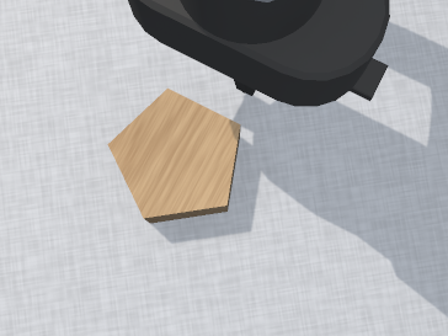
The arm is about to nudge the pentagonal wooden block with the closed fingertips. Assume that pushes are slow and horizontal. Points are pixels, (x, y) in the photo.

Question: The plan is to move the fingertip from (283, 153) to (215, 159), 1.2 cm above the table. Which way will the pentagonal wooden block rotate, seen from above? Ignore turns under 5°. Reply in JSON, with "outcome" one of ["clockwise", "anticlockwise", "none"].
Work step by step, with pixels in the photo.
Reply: In the photo, it goes mostly left.
The center of mass is at (179, 160).
The push's line passes through the center of mass.
Pushing left, through the center of mass, slides it with almost no turn.
Answer: {"outcome": "none"}
